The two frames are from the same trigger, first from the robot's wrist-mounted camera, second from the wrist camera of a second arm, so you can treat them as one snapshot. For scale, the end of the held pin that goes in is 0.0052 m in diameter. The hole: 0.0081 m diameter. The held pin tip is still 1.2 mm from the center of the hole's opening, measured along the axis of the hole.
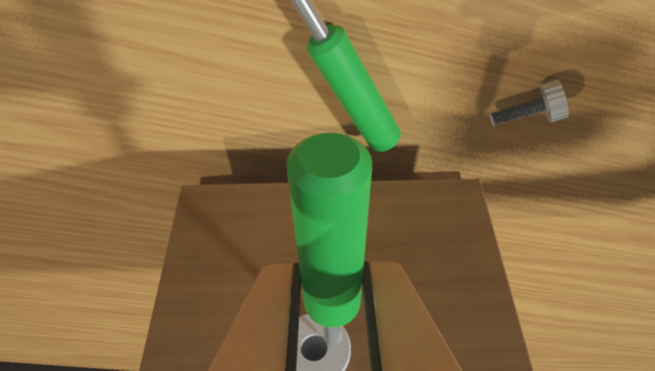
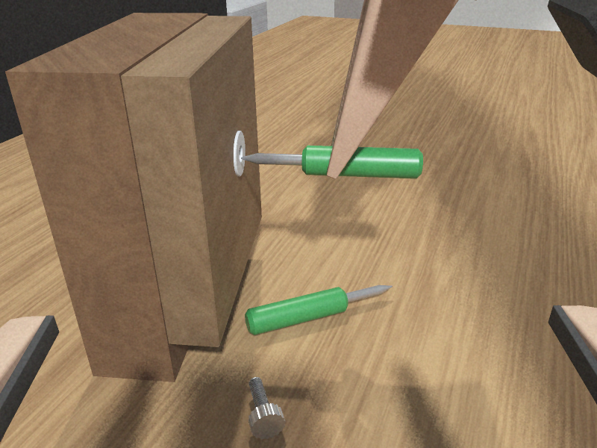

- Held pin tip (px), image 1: [333, 346]
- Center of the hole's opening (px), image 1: [314, 347]
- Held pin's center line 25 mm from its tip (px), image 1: [332, 310]
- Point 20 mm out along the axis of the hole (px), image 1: [311, 320]
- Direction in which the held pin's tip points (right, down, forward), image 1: [0.02, 0.63, 0.78]
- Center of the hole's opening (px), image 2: [240, 153]
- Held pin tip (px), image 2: [241, 158]
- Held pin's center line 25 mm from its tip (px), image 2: [294, 159]
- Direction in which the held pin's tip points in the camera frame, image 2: [-0.99, -0.04, 0.09]
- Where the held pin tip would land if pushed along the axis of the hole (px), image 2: [238, 158]
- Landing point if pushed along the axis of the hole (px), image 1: [333, 347]
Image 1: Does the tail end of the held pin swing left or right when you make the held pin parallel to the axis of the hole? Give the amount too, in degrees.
0.0 degrees
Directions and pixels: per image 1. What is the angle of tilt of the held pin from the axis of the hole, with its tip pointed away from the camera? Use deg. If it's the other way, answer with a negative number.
0.0
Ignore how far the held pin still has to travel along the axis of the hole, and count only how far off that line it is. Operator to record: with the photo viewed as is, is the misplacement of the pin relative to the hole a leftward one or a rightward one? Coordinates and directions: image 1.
Rightward
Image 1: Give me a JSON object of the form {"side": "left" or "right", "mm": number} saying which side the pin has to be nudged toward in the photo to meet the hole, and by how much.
{"side": "left", "mm": 5.6}
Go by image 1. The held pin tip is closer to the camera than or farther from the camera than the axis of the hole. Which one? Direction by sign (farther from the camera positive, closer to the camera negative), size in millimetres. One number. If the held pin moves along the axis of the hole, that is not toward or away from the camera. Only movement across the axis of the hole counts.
-0.6
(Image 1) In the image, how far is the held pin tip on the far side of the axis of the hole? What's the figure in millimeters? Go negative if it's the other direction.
-0.6
